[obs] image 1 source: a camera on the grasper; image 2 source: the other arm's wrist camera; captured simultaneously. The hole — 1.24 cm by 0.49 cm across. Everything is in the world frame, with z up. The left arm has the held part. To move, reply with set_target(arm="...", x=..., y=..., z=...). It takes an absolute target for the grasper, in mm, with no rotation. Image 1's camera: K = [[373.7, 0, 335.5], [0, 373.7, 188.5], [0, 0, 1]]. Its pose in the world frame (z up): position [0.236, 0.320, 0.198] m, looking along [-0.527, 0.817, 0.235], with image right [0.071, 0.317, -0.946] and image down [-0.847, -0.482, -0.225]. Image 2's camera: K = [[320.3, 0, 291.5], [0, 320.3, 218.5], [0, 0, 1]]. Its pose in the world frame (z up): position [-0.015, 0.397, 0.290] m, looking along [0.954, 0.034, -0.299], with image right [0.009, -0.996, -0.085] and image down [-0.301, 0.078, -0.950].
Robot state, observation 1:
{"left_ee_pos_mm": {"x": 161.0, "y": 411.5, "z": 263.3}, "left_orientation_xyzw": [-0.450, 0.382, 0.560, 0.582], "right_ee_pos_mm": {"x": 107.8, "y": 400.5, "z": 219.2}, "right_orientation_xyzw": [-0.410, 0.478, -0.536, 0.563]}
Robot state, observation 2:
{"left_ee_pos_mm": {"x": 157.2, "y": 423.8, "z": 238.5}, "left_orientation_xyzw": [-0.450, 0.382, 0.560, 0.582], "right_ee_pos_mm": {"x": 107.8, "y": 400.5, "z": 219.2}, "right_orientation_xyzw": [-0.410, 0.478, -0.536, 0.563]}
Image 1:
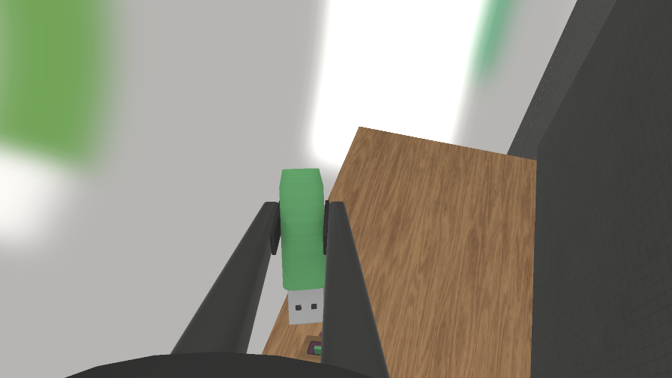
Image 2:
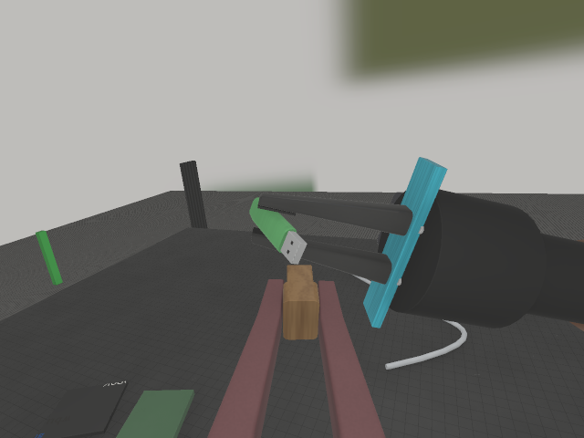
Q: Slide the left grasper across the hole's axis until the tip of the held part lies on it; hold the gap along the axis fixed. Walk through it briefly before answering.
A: Now at {"x": 157.2, "y": 423.8, "z": 238.5}
Move by {"x": 1.0, "y": 0.9, "z": -4.6}
x: 157.2 + 1.0 = 158.2
y: 423.8 + 0.9 = 424.7
z: 238.5 - 4.6 = 233.9
So: set_target(arm="left", x=158.2, y=424.7, z=233.9)
